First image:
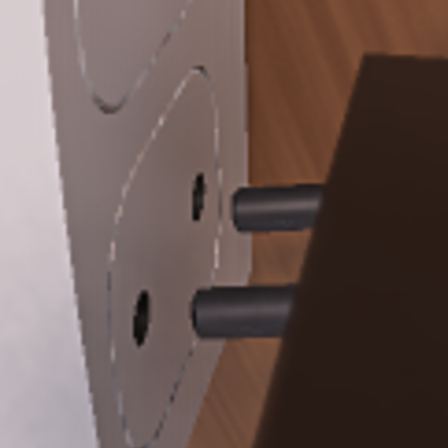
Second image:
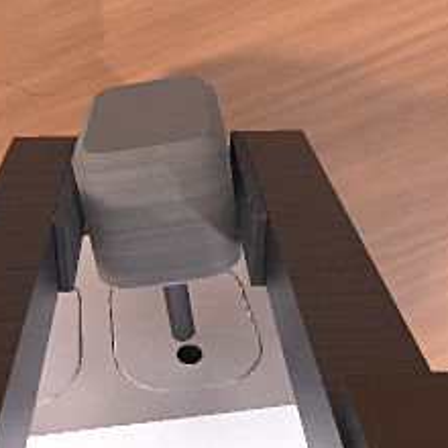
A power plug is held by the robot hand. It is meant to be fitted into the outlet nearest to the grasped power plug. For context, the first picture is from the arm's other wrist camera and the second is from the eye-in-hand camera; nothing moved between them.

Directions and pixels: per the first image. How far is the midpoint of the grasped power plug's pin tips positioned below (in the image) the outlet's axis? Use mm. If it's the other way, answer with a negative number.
0.0
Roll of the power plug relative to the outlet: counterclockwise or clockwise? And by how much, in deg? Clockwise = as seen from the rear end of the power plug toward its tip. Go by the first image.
Clockwise, 6°
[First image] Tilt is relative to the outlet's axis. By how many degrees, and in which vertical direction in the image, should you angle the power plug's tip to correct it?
9° up
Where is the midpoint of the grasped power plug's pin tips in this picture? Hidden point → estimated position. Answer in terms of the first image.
(216, 259)
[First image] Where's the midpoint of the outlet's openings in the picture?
(171, 254)
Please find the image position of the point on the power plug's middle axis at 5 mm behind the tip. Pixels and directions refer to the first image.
(271, 256)
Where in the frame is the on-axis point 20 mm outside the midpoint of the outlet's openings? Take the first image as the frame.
(393, 277)
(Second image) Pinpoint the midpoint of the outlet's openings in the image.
(181, 317)
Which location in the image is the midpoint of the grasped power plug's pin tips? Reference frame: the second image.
(181, 300)
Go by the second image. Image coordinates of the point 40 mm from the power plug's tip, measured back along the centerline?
(148, 113)
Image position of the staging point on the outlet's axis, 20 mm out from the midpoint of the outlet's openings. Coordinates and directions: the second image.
(181, 233)
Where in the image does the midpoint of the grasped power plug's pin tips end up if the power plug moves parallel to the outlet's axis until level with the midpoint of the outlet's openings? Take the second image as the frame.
(181, 317)
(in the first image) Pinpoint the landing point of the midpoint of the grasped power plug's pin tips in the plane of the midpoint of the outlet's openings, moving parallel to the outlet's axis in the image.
(171, 254)
